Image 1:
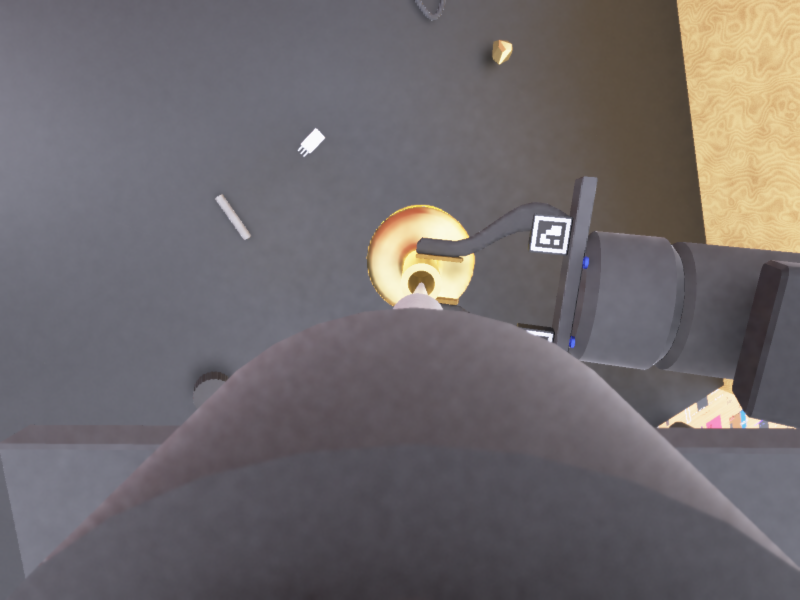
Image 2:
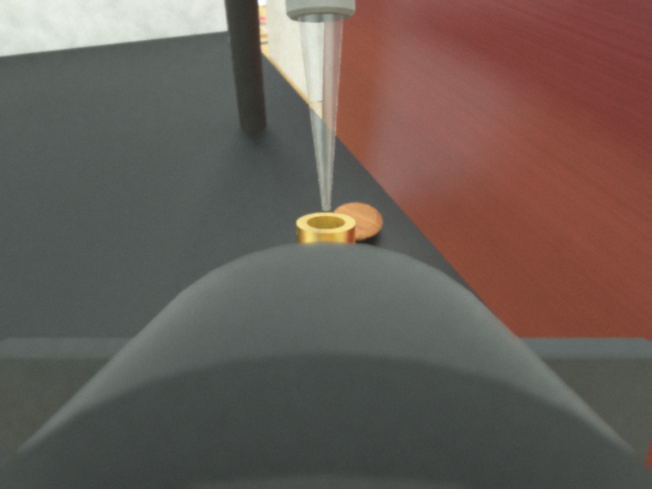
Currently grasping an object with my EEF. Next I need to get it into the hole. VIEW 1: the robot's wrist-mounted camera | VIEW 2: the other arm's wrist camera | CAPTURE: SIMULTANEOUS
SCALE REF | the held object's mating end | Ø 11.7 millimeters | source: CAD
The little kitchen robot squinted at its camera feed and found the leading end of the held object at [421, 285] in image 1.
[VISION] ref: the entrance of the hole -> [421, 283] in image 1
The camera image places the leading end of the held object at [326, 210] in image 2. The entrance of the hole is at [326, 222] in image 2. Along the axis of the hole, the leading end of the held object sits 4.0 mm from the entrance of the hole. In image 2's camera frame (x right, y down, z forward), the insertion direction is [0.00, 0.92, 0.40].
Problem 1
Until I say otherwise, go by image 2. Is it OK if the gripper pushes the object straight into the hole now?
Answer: Yes. It's lined up and straight, so push it straight in.
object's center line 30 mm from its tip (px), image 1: [419, 302]
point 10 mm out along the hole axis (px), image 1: [421, 288]
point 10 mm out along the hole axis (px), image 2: [326, 190]
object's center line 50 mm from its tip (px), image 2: [320, 25]
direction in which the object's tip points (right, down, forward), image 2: [0.03, 0.93, 0.37]
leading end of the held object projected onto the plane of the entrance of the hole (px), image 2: [326, 222]
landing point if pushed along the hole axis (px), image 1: [421, 283]

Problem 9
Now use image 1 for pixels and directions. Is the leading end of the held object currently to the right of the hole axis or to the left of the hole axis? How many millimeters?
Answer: 0 mm

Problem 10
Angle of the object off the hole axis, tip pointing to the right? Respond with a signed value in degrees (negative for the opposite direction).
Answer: 1.7

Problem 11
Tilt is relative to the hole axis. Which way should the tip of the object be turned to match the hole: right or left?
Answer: Left
